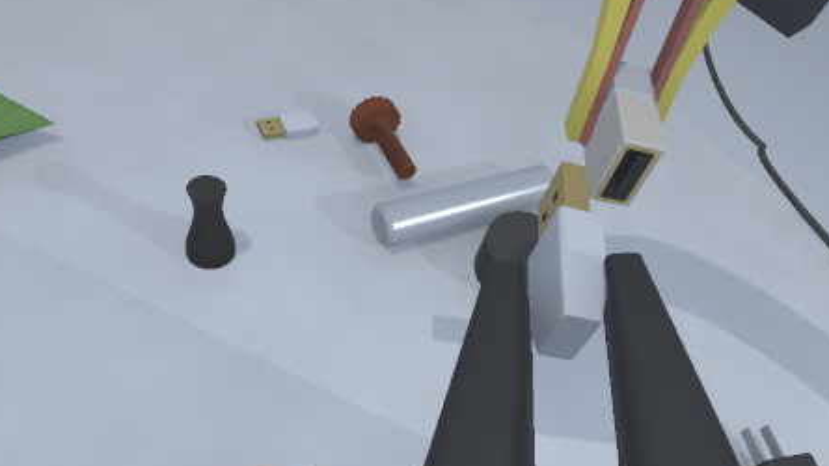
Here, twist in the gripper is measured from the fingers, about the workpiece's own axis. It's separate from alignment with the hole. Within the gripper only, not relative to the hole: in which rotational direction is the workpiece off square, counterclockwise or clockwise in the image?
Clockwise
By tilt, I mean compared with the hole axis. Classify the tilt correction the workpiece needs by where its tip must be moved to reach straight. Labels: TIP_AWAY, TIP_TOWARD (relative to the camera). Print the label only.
TIP_TOWARD
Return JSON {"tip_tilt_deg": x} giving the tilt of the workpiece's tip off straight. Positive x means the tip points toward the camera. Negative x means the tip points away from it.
{"tip_tilt_deg": -2.1}
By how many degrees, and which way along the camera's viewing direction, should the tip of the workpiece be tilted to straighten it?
2.1° toward the camera
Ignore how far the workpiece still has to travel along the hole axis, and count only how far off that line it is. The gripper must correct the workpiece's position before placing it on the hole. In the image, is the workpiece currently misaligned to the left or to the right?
To the left
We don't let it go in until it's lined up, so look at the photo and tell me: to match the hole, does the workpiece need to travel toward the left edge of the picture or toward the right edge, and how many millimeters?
Toward the right edge, 11.5 mm
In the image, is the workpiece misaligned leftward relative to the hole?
Yes
